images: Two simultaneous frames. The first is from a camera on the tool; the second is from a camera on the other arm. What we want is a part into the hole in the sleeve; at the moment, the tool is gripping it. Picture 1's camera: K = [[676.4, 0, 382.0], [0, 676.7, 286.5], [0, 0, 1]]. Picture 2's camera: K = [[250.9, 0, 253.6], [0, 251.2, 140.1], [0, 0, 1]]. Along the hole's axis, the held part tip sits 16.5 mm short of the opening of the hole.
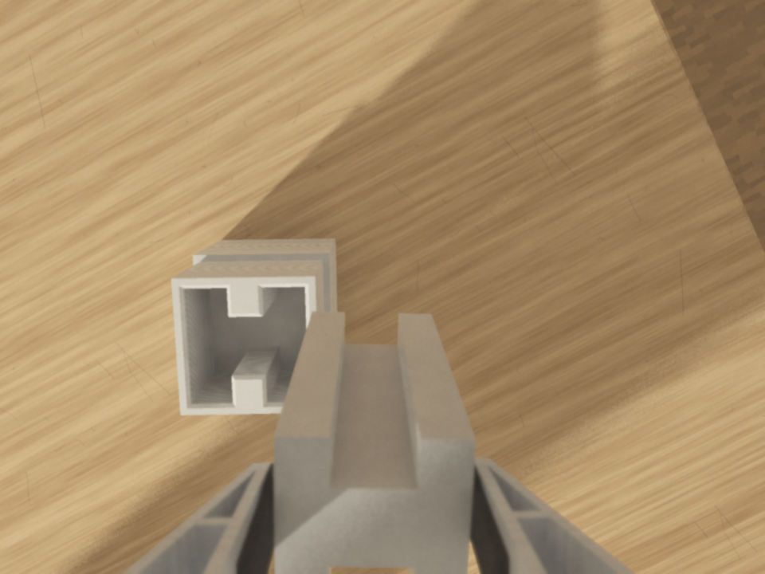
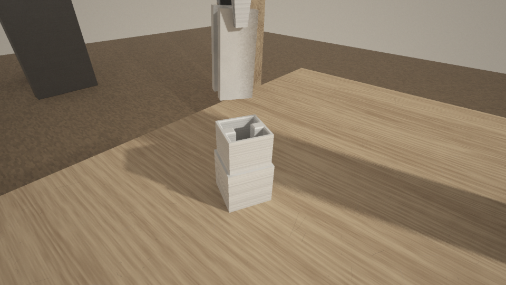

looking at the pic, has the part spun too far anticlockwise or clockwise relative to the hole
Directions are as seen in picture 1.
clockwise

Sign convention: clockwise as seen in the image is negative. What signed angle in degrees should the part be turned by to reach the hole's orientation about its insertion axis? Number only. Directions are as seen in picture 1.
2.2

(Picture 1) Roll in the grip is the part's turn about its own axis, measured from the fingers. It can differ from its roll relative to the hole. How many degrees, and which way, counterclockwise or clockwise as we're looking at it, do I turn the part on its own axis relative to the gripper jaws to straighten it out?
2.2 degrees counterclockwise

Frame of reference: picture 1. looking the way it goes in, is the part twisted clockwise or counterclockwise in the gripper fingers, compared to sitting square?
clockwise

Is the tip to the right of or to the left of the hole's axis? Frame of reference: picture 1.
Right

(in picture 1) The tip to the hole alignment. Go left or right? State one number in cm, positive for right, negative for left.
-3.03

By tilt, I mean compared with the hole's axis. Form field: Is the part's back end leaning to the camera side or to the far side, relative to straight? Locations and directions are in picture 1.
The back end leans 2.3° to the far side.

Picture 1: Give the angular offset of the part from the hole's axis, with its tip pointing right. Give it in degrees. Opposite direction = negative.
-0.8
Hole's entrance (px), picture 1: [246, 347]
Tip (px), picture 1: [370, 369]
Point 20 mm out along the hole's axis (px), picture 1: [231, 370]
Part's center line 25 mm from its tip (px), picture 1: [371, 412]
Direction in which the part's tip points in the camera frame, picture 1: [-0.02, -0.22, 0.97]
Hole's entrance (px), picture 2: [243, 127]
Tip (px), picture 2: [231, 93]
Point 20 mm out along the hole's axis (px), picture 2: [243, 104]
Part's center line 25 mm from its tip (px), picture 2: [232, 63]
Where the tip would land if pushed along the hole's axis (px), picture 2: [231, 110]
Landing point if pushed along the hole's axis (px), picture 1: [370, 349]
